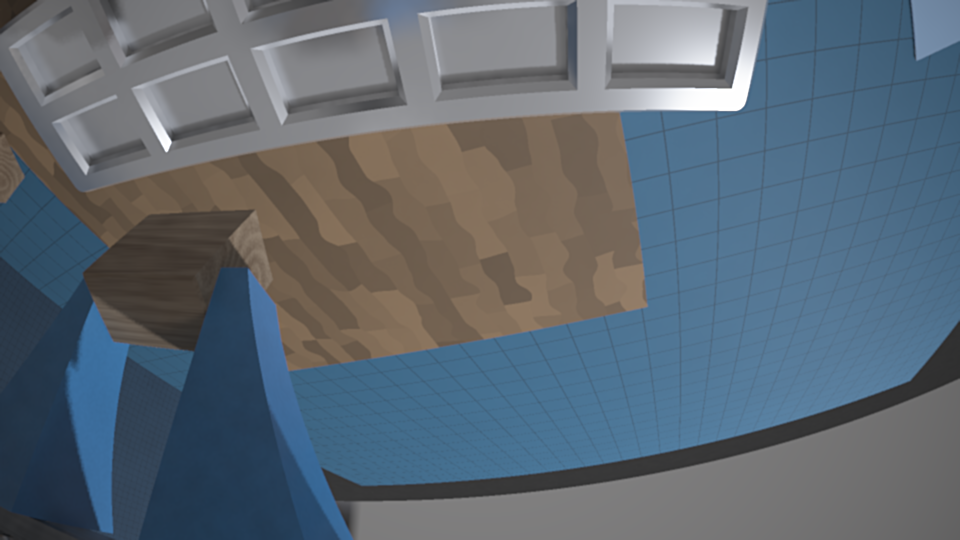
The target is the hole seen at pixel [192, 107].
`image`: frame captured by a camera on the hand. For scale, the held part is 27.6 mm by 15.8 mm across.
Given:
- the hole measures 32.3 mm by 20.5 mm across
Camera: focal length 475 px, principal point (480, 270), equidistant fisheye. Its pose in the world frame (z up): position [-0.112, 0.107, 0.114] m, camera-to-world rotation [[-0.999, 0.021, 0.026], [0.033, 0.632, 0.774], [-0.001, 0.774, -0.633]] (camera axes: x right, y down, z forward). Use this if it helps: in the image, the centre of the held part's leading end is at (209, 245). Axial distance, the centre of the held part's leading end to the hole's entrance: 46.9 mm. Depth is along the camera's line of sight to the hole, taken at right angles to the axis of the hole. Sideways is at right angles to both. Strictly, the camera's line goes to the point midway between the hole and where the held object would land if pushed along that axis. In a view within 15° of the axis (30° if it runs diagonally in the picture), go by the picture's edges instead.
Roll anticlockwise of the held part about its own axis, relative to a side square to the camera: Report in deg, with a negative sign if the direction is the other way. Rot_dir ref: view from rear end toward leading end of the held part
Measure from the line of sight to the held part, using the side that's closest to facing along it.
-36

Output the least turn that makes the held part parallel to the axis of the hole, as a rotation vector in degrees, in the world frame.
[-19, -1, 0]

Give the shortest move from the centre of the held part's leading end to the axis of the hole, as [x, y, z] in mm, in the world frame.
[24.8, -7.6, 0.0]

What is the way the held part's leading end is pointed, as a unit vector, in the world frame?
[-0.02, 0.32, -0.95]

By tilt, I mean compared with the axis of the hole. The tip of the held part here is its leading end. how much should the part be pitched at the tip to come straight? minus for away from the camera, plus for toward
+12°

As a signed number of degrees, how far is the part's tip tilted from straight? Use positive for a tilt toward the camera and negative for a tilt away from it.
-12°

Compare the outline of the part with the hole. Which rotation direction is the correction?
Counterclockwise

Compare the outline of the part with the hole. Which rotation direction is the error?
Clockwise

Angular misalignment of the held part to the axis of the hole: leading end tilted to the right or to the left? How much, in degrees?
Right, 15°

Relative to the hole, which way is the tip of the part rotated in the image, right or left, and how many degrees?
Right, 15 degrees

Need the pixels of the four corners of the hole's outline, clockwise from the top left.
(138, 92), (224, 63), (251, 125), (168, 145)

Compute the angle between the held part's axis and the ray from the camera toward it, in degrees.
44°

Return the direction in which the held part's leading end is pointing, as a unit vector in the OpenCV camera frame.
[0.03, -0.53, 0.85]

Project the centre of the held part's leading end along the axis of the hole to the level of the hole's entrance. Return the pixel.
(274, 118)
